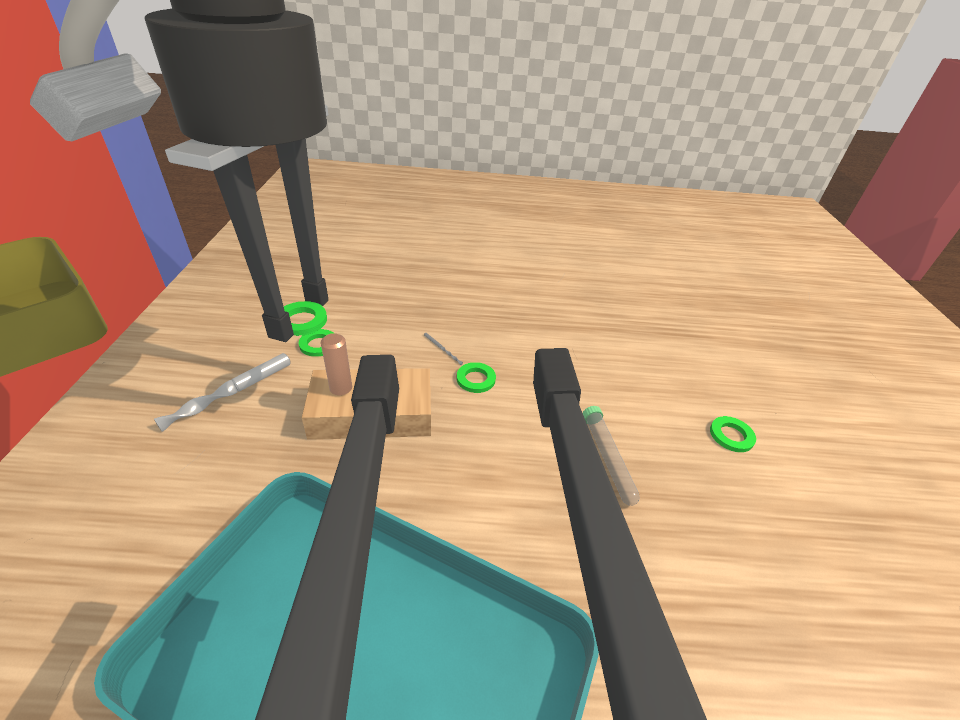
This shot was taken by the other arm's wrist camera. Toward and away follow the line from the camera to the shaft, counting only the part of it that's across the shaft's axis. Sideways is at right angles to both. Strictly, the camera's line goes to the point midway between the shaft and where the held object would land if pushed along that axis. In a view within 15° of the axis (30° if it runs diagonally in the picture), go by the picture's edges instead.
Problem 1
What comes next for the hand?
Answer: Shift the grasped washer 17.0 mm to the right and 15.0 mm toward the viewer. Then guide it straight on.
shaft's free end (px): [332, 339]
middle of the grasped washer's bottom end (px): [301, 320]
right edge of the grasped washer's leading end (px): [327, 317]
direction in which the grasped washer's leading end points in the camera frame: [-0.07, 0.75, 0.65]
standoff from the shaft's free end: 7.6 mm
